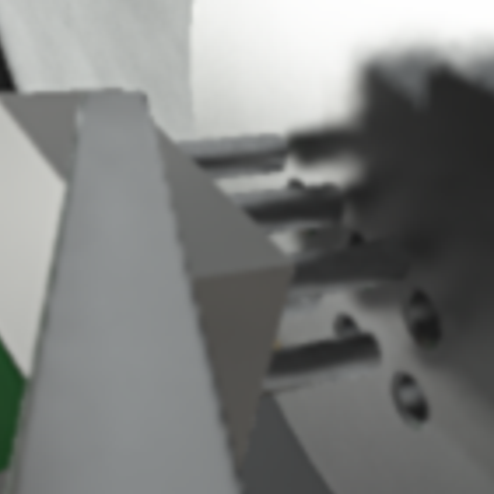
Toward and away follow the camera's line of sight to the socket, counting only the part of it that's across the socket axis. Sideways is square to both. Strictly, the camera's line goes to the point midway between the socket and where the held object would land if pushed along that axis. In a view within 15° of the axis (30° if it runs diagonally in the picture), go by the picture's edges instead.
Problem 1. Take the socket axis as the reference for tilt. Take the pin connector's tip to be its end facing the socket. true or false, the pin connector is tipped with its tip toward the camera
false
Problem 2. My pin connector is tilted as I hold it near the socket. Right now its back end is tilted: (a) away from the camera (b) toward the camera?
b
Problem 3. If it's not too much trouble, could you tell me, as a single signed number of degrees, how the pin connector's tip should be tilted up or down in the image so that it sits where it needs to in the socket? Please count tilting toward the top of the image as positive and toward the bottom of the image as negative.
+8°
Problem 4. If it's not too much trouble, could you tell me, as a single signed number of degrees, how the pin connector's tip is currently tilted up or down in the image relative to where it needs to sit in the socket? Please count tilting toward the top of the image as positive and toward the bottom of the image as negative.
-8°
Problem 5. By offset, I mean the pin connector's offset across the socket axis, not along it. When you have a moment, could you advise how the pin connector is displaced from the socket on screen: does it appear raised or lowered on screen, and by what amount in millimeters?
Raised, 7 mm
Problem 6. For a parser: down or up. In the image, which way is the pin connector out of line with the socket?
up
